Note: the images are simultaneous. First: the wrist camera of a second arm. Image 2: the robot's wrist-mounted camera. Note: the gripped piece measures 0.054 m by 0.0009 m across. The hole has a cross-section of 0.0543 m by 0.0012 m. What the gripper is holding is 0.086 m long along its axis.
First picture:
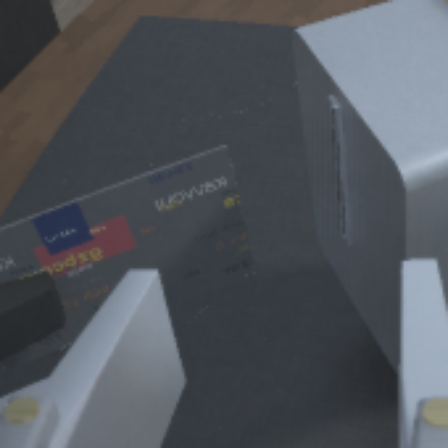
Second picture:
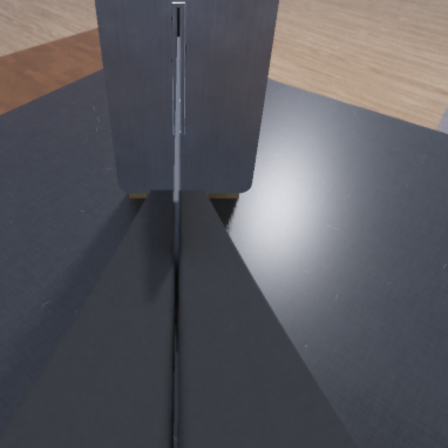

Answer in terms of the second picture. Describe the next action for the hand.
It's lined up and straight, so guide it straight in.
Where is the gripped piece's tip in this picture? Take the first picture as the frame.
[242, 214]
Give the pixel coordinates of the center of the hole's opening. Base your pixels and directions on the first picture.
[337, 178]
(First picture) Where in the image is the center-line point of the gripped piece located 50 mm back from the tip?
[79, 276]
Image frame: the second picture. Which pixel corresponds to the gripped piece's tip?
[178, 110]
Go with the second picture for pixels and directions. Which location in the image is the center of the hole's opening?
[178, 76]
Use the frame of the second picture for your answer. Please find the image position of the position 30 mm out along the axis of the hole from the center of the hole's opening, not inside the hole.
[178, 110]
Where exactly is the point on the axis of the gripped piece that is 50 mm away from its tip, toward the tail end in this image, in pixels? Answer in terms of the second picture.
[177, 193]
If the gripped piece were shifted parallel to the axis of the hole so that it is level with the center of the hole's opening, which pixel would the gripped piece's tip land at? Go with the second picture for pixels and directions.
[179, 76]
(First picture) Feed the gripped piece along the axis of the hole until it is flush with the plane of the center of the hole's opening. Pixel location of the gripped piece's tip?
[337, 178]
